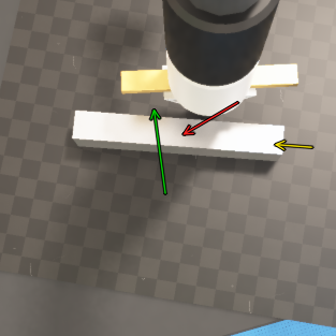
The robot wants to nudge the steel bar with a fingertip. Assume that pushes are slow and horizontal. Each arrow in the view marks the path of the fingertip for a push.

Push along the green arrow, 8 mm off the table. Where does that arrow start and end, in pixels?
From (165, 193) to (154, 110)

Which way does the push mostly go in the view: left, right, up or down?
up

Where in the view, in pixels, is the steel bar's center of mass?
(178, 136)

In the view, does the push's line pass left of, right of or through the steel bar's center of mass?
Left of it

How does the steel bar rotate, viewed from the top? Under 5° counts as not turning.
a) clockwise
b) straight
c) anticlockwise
a
